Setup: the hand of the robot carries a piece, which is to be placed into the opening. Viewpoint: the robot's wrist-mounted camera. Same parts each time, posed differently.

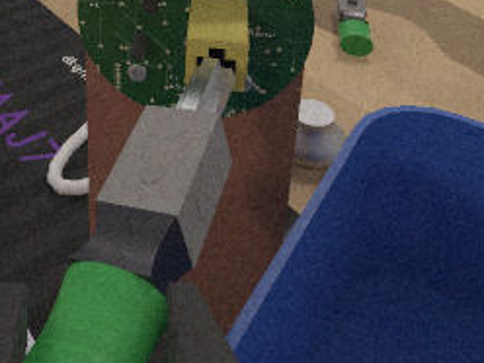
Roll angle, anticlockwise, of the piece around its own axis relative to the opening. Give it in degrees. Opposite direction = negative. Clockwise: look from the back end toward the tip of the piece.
14

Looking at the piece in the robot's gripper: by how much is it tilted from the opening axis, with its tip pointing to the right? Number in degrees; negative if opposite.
15

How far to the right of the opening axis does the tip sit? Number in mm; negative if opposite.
0.0

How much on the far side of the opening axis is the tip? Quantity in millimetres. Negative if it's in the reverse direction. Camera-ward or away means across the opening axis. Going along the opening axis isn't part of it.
-0.1

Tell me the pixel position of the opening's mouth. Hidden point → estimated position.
(216, 65)

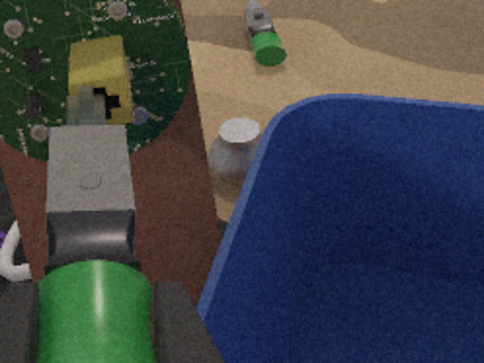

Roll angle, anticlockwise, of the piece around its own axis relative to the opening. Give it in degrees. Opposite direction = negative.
-11

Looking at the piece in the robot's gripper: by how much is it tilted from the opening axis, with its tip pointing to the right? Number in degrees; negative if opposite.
-2

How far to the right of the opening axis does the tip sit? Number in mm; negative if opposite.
-3.1

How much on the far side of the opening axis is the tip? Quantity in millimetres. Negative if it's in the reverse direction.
-1.1

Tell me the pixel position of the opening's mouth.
(101, 103)

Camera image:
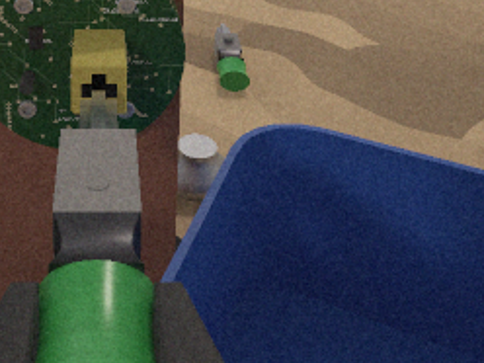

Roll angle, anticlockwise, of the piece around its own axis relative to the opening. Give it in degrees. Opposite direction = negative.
0

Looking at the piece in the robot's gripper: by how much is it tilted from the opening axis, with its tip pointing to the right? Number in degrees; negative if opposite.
0

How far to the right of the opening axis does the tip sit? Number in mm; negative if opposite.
0.0

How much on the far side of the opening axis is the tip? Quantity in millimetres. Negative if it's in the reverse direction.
0.0

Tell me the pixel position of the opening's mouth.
(98, 90)

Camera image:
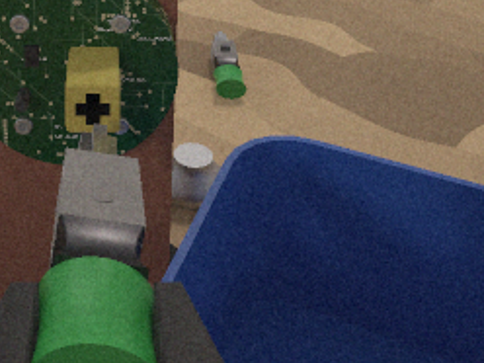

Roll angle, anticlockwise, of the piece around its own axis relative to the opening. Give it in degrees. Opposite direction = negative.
-9

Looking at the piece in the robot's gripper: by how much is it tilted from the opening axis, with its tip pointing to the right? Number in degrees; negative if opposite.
0

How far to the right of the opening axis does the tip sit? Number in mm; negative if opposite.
1.1

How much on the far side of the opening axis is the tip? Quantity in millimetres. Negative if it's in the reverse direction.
2.3

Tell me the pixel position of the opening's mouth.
(92, 109)

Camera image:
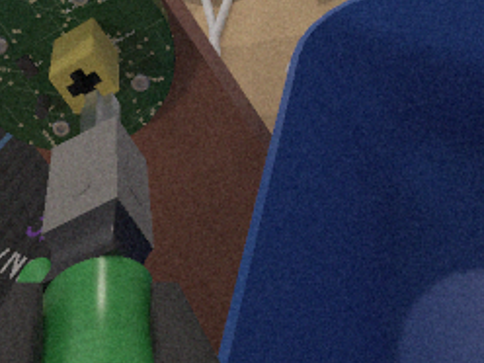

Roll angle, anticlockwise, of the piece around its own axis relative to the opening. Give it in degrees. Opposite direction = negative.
-2

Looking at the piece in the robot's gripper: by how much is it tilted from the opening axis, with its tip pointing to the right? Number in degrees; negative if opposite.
0

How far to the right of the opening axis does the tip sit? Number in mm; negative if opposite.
3.5

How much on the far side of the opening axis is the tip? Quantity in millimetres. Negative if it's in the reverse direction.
-2.2

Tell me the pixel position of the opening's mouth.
(84, 84)

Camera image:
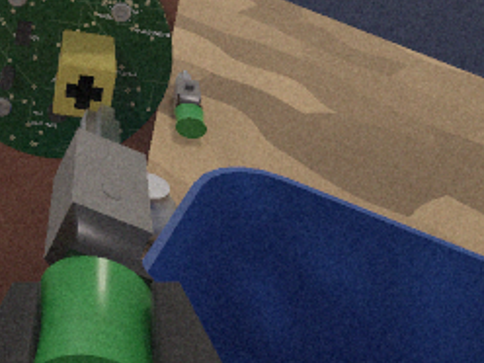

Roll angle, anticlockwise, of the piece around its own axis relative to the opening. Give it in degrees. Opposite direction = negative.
-14

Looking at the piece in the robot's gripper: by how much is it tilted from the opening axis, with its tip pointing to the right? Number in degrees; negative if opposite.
1

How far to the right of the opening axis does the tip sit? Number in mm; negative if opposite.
3.4

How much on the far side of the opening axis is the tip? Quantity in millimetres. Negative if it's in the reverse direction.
5.1

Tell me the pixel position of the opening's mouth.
(84, 92)

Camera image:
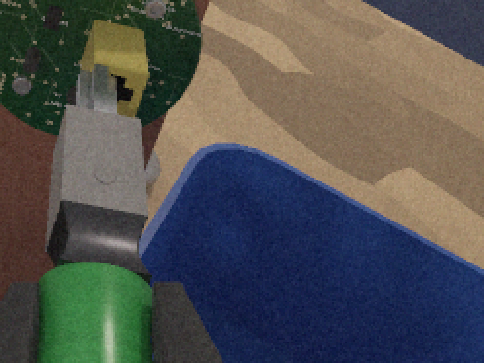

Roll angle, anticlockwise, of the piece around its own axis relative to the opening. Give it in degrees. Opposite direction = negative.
1

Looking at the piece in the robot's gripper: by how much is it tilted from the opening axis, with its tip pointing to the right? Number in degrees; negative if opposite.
0

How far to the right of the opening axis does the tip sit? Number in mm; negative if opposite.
-3.4

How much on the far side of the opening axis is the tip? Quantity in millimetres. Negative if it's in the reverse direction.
-3.3

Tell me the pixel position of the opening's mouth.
(113, 91)

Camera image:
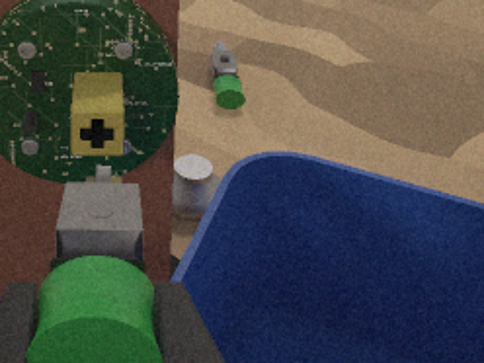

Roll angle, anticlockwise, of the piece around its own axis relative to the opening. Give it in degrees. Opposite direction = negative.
0

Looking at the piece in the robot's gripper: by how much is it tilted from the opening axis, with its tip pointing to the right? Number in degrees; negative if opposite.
1

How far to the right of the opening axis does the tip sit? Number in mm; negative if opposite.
1.4

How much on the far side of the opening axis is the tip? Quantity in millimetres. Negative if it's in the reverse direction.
1.7

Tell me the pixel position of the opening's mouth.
(97, 134)
